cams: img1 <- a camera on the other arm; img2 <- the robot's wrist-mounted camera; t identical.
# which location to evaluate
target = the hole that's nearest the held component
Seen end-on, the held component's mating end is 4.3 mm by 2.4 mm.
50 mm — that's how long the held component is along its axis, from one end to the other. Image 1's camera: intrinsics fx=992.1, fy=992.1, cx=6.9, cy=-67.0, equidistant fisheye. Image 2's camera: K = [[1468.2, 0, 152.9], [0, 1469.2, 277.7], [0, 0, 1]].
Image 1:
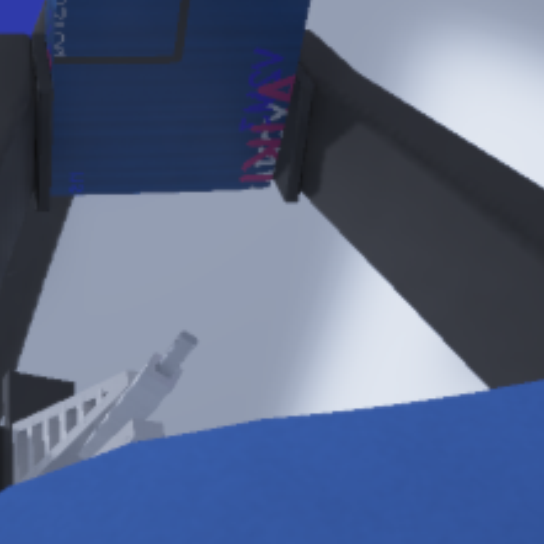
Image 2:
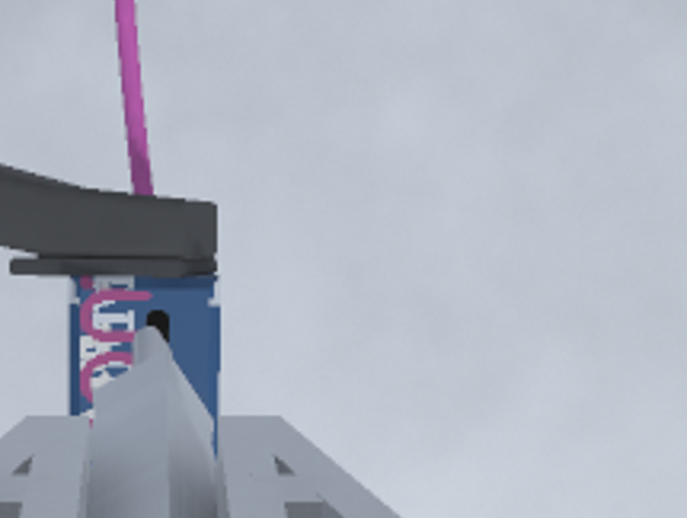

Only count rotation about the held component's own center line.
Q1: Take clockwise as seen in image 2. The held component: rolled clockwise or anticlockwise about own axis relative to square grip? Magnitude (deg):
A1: 31.2 deg anticlockwise
